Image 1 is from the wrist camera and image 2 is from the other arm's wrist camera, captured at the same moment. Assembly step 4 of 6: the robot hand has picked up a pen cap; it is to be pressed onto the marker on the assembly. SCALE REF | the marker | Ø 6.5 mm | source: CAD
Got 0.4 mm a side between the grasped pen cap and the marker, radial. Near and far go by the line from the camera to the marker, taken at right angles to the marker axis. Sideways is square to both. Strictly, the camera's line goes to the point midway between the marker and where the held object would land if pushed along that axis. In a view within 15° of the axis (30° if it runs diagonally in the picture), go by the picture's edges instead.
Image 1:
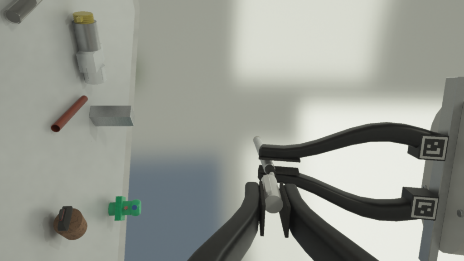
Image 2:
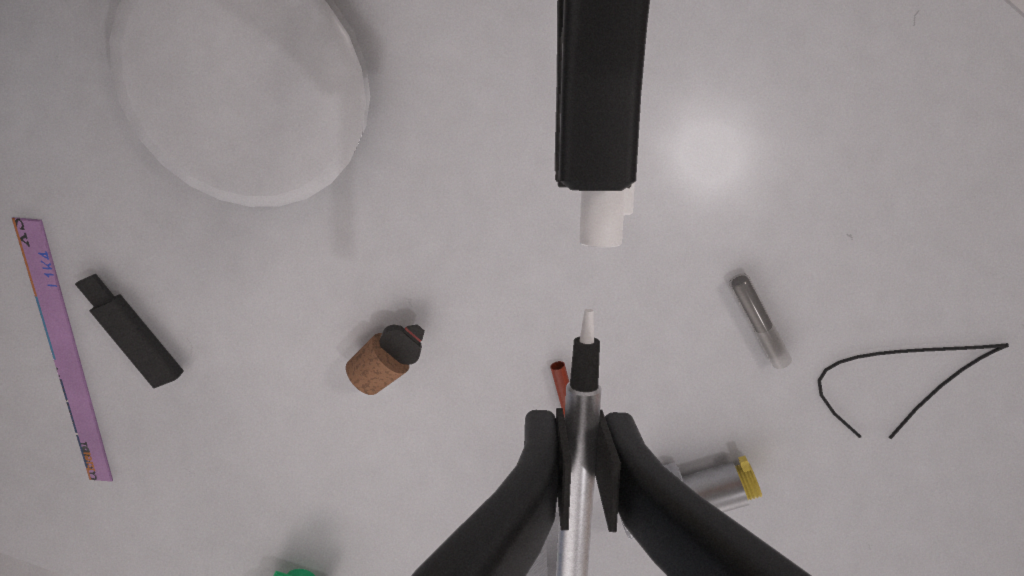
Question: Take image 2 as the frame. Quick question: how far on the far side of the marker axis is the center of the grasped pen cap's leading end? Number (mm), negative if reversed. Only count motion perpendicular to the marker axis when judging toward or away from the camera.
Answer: +5.0

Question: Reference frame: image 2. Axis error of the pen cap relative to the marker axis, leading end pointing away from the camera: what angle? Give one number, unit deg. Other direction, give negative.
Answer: -3

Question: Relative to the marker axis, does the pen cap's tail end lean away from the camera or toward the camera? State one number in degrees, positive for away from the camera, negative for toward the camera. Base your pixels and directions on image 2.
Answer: +3

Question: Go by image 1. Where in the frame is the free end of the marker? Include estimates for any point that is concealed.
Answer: [273, 177]

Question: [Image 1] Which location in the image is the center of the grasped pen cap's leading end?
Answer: [268, 181]

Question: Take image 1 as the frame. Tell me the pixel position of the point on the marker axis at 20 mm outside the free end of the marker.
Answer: [278, 189]

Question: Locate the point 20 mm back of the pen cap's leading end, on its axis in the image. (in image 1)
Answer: [271, 195]

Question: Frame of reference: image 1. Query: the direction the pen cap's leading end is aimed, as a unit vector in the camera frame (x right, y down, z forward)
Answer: [0.05, -0.18, 0.98]

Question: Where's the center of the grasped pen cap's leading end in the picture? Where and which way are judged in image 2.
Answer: [600, 243]

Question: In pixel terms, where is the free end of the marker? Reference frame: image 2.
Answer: [588, 310]

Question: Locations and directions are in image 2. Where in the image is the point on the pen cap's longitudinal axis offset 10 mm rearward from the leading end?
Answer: [602, 198]

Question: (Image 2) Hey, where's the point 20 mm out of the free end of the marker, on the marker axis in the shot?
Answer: [594, 221]

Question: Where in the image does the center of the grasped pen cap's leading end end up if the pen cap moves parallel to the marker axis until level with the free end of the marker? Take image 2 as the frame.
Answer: [596, 303]

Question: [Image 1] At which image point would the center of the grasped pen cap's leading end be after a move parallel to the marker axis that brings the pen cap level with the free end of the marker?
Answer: [265, 174]
